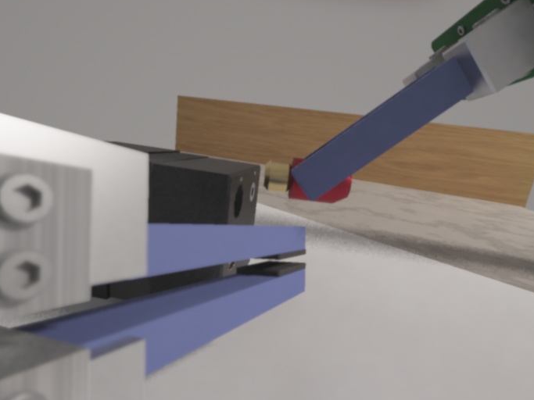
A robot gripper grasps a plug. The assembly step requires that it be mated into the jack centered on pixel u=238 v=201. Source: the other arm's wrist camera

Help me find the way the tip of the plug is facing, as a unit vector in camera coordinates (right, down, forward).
[-0.99, -0.11, -0.08]

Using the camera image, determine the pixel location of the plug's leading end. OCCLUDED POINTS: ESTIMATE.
[264, 174]

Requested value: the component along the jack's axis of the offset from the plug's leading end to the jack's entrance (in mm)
10 mm

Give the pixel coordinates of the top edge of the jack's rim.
[240, 184]

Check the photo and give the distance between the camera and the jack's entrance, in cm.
15.7 cm

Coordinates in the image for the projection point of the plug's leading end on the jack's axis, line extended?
[257, 204]

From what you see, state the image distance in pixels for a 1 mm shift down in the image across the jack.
2.0

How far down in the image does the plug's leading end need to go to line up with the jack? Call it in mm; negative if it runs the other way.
15

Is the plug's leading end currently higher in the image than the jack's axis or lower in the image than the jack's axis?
Higher

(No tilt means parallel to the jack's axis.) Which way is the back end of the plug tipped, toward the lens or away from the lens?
Away from the lens

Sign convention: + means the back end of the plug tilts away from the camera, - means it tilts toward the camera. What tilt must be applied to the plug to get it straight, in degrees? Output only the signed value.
-10

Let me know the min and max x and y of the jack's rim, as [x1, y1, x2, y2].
[233, 184, 242, 217]

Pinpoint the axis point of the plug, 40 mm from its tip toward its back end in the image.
[339, 184]

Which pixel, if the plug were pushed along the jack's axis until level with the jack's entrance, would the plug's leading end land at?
[246, 172]

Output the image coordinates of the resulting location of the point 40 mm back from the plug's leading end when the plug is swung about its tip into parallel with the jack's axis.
[341, 186]

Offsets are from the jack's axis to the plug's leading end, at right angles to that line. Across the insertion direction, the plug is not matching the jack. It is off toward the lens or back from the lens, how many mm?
Back from the lens, 9 mm.

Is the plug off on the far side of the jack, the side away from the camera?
Yes
